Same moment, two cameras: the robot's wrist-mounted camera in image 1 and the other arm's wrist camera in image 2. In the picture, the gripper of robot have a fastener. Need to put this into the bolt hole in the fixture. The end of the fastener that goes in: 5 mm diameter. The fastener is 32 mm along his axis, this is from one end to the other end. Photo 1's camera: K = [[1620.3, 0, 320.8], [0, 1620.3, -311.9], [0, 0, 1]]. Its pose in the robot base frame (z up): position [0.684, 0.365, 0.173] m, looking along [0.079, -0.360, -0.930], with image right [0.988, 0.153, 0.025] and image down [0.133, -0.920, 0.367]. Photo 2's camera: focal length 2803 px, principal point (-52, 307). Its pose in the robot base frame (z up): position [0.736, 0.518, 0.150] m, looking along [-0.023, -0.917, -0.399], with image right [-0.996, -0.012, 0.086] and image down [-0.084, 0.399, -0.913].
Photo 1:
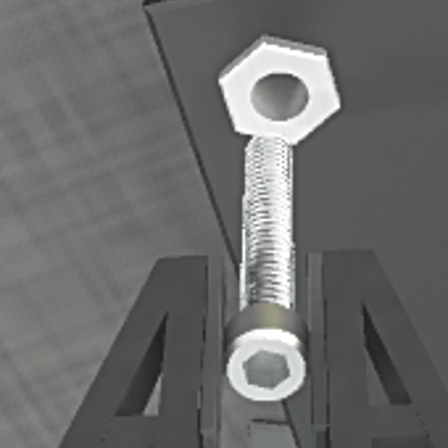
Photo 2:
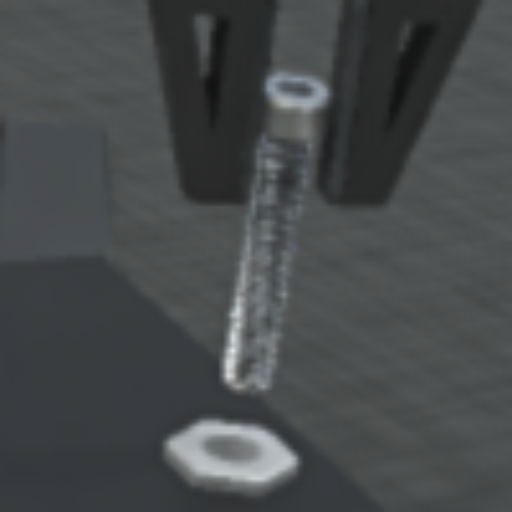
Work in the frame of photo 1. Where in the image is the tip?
(268, 150)
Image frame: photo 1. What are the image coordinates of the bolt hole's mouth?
(279, 96)
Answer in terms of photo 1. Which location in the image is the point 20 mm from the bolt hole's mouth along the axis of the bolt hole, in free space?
(280, 219)
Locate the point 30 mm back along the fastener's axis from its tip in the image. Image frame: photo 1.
(266, 349)
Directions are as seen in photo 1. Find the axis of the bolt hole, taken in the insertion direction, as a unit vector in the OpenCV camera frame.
[-0.02, -0.37, 0.93]
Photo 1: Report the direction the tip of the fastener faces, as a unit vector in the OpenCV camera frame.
[-0.02, -0.32, 0.95]
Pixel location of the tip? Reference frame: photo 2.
(247, 381)
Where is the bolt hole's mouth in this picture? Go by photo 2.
(232, 448)
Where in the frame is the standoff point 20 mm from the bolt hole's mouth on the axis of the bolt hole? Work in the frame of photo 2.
(257, 269)
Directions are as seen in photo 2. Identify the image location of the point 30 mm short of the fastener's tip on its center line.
(290, 111)
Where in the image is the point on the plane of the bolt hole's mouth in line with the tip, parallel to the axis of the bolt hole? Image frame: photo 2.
(238, 439)
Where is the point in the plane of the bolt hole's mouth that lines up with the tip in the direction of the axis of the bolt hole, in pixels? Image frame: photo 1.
(269, 112)
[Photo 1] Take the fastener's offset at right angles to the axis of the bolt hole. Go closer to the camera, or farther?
Closer.
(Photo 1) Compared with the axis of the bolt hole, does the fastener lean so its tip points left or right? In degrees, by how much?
0°
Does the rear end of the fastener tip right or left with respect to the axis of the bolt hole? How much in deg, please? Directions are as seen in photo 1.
0°
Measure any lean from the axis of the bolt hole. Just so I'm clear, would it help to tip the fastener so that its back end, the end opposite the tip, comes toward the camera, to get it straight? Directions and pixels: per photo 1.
No
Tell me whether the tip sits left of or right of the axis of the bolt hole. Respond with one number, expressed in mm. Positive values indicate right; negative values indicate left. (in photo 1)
-1.1
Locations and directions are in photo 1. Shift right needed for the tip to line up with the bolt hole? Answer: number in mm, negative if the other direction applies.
1.1
